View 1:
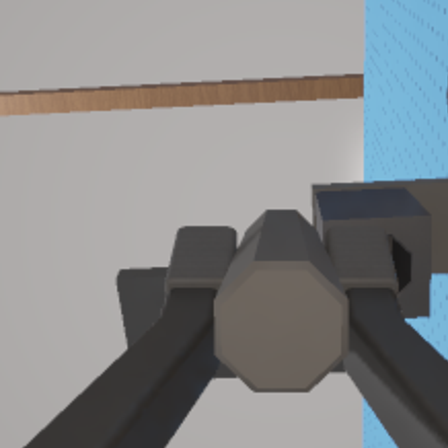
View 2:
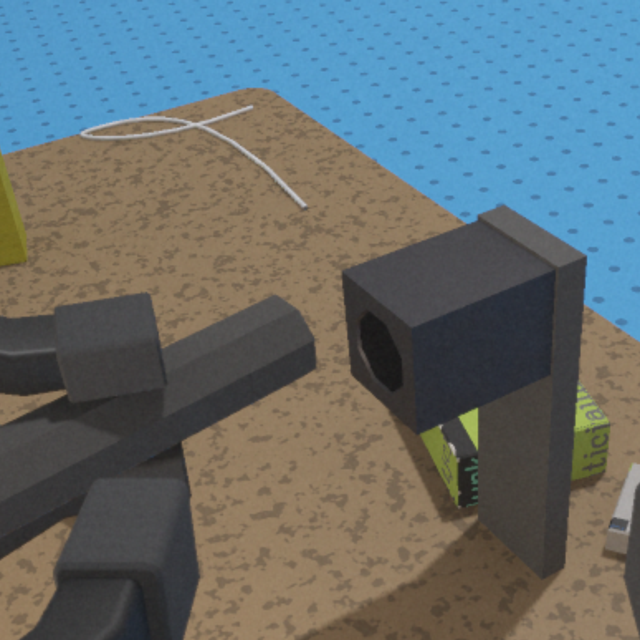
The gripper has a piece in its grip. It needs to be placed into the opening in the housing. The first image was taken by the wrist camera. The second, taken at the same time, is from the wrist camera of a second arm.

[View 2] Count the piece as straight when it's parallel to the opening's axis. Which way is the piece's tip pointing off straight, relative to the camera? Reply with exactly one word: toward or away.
away

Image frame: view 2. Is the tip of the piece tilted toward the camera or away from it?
away

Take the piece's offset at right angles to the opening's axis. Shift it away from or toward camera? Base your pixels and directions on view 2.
Away

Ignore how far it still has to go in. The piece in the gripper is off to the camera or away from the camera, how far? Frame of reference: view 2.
To the camera, 28.3 mm.

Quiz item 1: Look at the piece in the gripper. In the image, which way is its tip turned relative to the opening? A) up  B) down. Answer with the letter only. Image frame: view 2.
A

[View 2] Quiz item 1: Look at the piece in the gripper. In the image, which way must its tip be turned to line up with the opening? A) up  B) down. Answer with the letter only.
B

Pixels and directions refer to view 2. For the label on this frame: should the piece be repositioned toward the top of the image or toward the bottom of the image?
Bottom

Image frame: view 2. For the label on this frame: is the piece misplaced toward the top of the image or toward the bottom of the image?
Top

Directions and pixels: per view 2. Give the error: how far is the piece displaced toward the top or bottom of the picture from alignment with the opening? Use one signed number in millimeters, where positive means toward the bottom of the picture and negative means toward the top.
-10.1 mm
